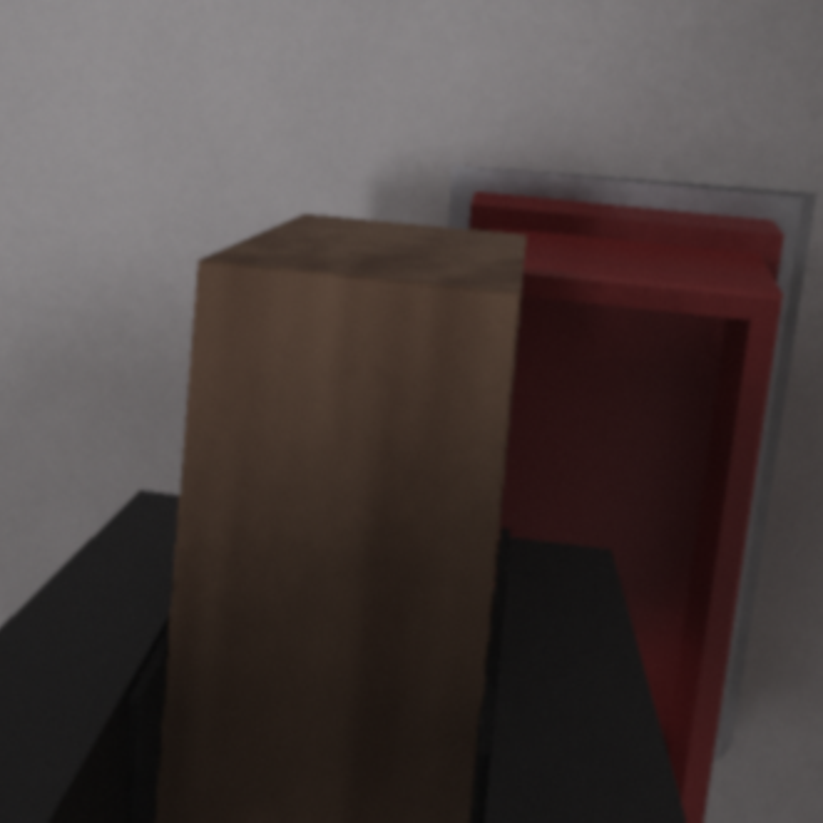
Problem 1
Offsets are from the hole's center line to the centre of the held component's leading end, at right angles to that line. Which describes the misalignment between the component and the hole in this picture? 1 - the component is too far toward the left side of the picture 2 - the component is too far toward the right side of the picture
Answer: 1

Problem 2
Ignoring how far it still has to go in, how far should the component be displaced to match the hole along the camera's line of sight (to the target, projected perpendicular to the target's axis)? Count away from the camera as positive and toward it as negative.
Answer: +7 mm

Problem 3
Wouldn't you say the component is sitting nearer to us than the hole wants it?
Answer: Yes

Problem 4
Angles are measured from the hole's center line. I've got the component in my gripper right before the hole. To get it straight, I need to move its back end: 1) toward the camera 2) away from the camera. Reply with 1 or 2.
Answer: 2

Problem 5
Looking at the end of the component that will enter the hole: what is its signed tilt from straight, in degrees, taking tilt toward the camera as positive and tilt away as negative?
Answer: -10°

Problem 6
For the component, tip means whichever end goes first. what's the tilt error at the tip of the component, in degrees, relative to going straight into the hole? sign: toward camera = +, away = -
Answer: -10°
